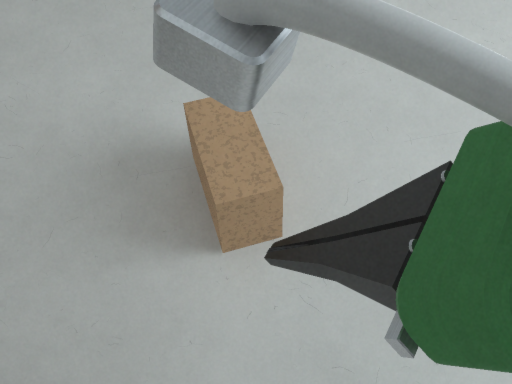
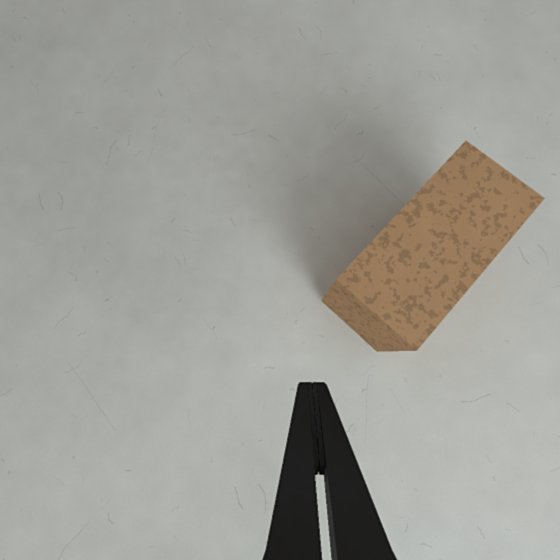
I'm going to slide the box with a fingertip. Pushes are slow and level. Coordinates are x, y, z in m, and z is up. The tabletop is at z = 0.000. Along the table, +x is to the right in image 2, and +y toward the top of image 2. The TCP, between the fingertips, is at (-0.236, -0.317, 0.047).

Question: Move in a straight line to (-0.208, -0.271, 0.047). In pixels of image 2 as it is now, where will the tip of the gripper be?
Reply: (379, 267)

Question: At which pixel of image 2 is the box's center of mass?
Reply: (416, 256)

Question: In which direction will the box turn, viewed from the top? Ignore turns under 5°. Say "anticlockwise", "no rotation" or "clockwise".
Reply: clockwise

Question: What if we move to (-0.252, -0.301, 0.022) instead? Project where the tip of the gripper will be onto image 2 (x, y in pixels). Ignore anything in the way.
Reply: (273, 344)

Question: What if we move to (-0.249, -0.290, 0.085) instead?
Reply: (274, 299)
